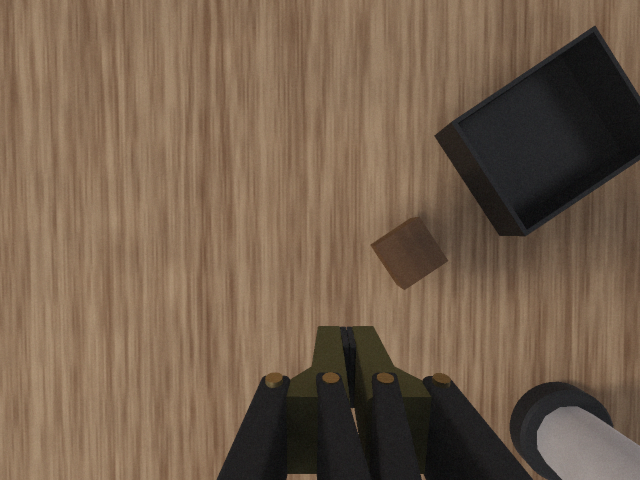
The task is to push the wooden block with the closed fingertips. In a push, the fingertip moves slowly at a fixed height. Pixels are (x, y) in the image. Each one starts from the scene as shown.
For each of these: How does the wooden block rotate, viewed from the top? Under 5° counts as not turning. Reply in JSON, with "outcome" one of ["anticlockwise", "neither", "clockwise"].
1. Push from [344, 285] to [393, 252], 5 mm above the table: {"outcome": "clockwise"}
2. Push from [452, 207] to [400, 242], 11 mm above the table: {"outcome": "anticlockwise"}
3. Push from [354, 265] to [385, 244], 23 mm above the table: {"outcome": "clockwise"}
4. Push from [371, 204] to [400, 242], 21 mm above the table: {"outcome": "neither"}
